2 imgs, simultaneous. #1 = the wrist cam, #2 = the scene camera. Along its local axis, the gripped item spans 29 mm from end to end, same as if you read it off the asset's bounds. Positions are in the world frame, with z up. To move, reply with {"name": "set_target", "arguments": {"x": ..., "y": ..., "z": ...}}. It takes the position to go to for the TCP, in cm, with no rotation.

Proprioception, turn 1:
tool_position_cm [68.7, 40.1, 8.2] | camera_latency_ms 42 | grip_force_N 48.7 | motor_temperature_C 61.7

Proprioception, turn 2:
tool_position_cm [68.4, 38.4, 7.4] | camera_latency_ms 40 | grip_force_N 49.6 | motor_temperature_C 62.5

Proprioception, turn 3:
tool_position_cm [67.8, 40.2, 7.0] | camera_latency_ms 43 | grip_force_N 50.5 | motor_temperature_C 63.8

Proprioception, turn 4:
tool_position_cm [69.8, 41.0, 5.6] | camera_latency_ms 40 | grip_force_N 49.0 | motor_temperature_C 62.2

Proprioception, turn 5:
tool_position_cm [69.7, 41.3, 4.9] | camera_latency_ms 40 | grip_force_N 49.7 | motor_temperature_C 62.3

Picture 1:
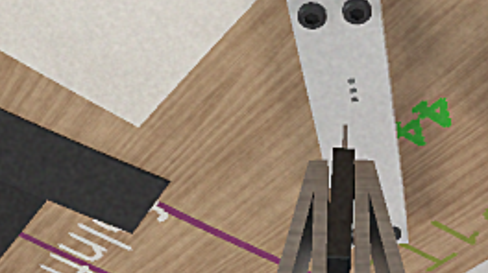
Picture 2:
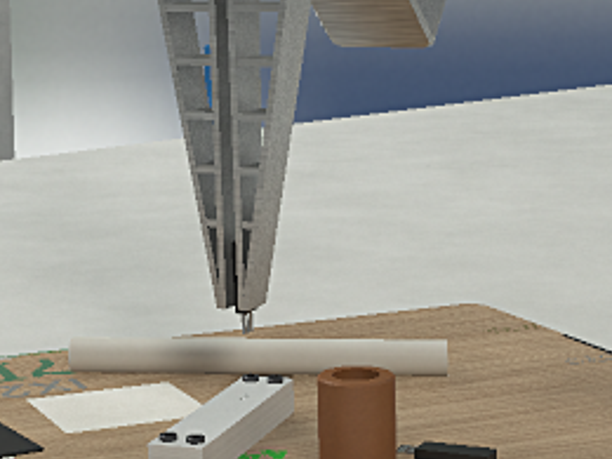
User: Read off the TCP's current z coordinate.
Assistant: 4.9 cm
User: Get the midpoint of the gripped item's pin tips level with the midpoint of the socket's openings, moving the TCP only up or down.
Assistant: {"name": "set_target", "arguments": {"x": 69.7, "y": 41.3, "z": 3.1}}
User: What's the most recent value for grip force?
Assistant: 49.7 N
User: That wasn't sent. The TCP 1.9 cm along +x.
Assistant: {"name": "set_target", "arguments": {"x": 71.6, "y": 41.3, "z": 4.9}}
